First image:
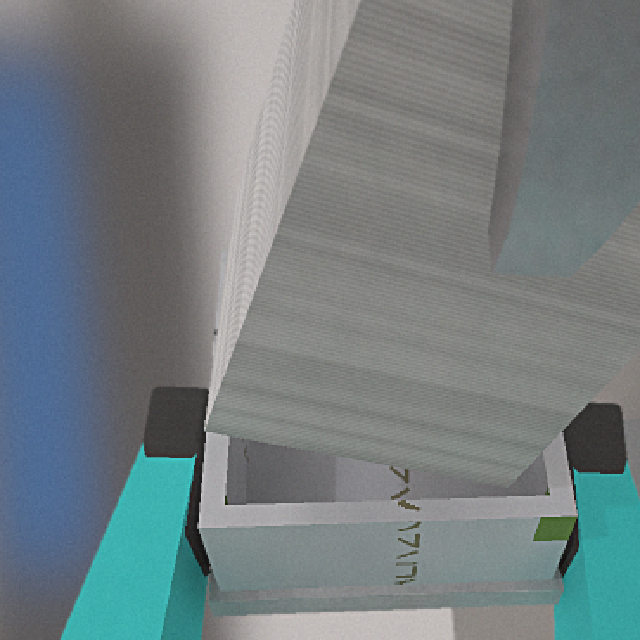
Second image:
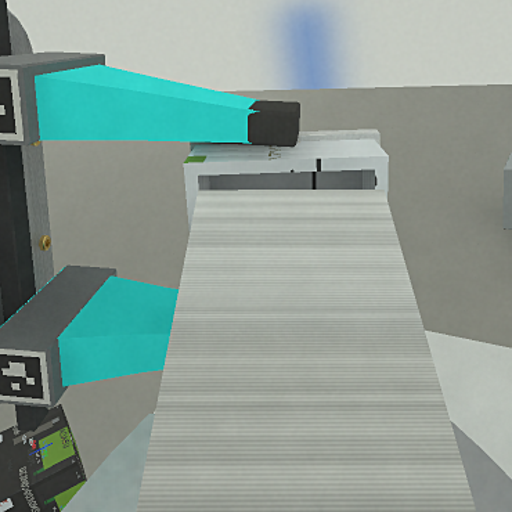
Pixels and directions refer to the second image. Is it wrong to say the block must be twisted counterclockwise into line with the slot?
No
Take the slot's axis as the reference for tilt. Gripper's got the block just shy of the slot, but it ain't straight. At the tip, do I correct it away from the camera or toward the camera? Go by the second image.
Away
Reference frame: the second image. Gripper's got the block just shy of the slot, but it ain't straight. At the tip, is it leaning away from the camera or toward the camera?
Toward
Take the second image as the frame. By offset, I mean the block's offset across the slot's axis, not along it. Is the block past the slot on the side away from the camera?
No
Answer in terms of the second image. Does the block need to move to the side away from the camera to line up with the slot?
Yes
